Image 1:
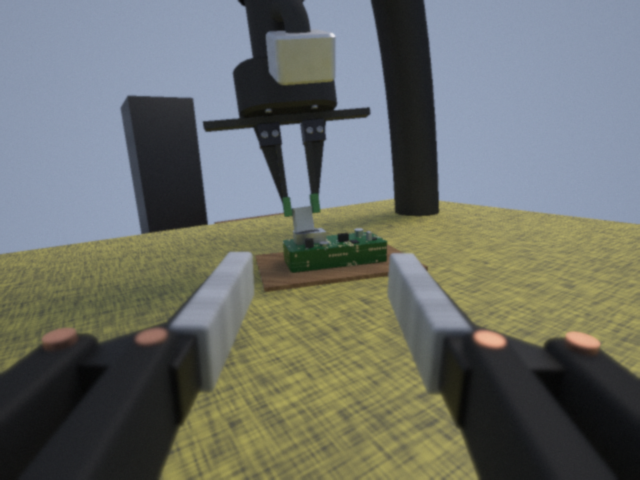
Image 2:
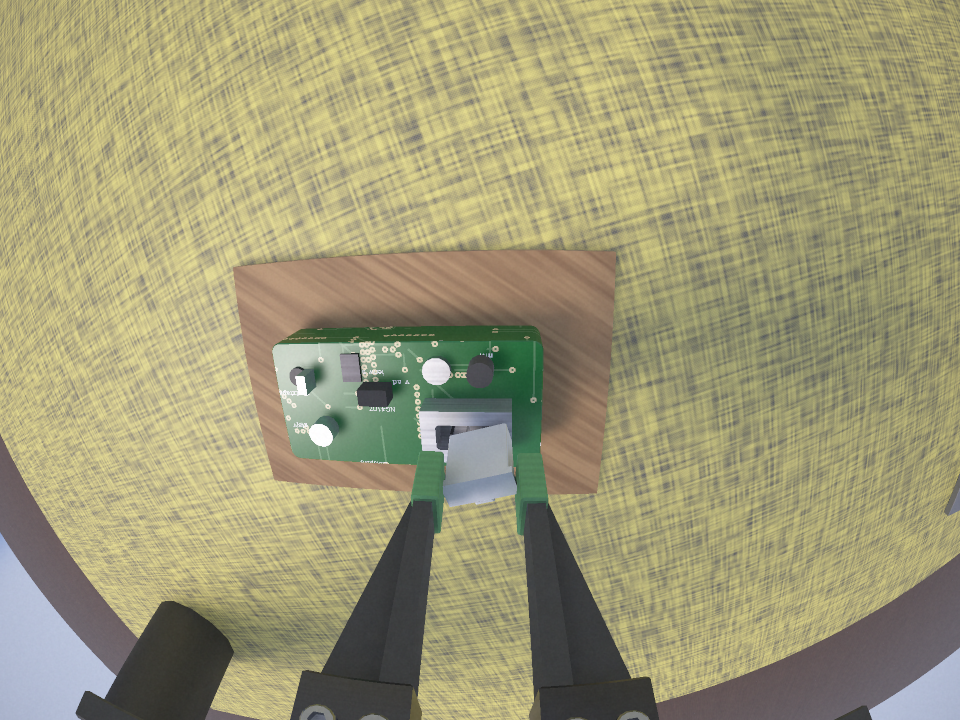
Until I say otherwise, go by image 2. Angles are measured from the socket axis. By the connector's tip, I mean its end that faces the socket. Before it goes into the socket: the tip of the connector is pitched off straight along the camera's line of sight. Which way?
Toward the lens
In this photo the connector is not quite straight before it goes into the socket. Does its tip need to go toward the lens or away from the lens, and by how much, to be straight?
Away from the lens, 9°
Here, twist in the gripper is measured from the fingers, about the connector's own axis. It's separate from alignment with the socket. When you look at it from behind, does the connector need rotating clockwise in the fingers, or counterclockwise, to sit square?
clockwise
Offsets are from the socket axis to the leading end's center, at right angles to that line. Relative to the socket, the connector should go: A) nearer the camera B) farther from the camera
B
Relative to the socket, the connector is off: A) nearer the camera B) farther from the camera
A
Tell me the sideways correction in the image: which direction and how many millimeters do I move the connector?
Left, 3.9 mm
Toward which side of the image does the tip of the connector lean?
Left
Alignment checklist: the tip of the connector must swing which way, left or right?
right
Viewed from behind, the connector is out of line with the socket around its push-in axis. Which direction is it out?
Counterclockwise
